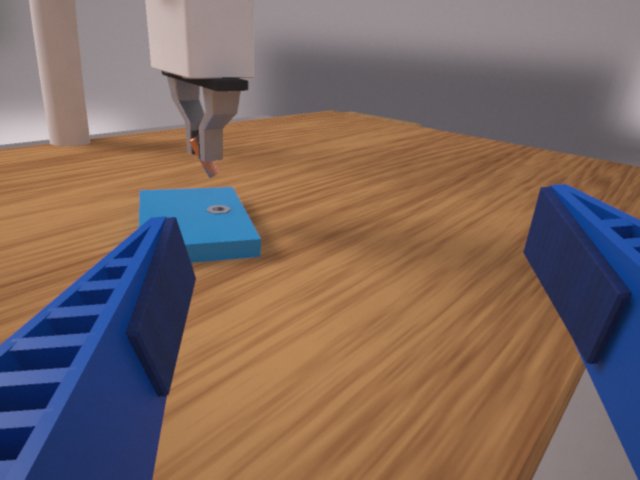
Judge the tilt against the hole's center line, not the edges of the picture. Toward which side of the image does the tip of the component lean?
Right
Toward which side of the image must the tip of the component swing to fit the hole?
Left
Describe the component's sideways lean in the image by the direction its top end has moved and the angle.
Left, 26.8°
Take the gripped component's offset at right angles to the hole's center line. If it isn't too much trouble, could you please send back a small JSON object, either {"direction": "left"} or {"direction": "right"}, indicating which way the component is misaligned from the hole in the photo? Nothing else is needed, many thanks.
{"direction": "left"}
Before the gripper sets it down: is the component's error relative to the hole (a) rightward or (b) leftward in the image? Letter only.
b
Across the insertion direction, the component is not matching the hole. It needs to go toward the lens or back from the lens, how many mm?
Toward the lens, 6 mm.
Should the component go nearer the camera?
Yes
